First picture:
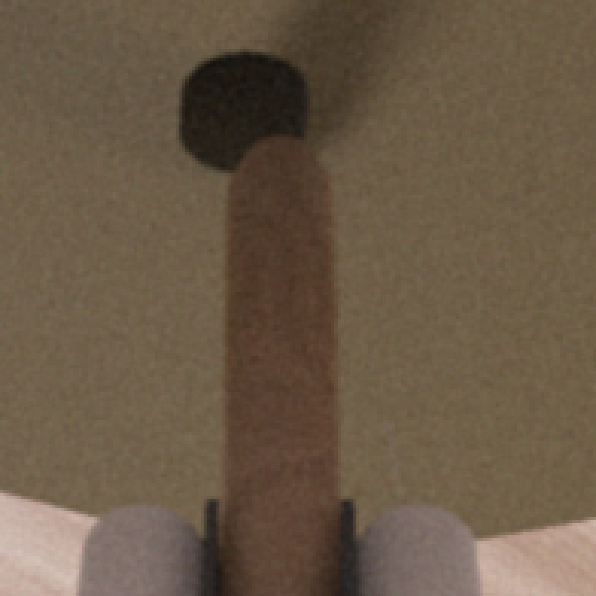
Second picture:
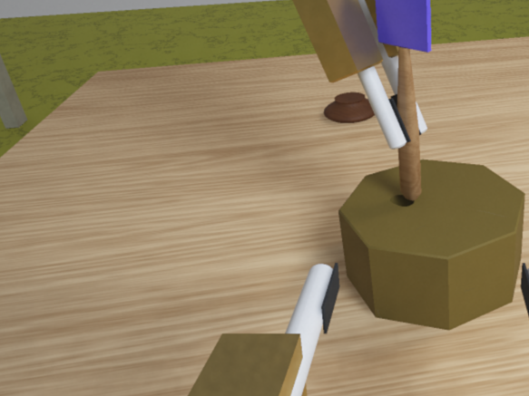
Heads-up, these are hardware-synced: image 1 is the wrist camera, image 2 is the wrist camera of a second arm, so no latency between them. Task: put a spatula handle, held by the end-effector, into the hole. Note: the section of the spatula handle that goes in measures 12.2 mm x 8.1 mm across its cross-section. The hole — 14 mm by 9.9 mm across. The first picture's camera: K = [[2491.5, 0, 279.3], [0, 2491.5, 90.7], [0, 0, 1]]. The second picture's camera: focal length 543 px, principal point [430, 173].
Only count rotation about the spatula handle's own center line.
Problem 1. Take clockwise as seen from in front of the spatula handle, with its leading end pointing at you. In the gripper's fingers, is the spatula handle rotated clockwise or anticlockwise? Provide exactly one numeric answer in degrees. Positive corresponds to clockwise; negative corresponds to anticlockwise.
-4
